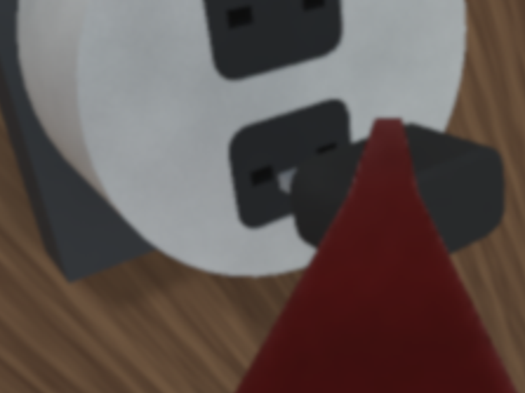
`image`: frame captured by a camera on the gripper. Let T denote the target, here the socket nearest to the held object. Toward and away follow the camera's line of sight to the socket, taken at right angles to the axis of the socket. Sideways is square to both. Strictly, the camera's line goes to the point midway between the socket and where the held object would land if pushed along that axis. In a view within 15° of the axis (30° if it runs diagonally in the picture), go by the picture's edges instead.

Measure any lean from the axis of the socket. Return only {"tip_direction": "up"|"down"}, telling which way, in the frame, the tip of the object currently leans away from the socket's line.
{"tip_direction": "down"}
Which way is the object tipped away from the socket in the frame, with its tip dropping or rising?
dropping
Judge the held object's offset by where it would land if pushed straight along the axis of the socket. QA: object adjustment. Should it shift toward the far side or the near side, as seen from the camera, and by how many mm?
Far side, 3.3 mm
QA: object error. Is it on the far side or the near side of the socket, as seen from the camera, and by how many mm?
Near side, 3.3 mm
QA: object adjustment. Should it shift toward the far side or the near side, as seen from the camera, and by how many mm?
Far side, 3.3 mm
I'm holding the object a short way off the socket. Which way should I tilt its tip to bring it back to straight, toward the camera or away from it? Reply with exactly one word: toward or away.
toward
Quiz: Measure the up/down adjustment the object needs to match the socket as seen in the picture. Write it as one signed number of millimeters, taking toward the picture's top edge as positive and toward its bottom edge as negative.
-3.8 mm
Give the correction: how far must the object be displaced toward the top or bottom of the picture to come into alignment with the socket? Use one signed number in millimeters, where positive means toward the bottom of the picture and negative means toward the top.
+3.8 mm
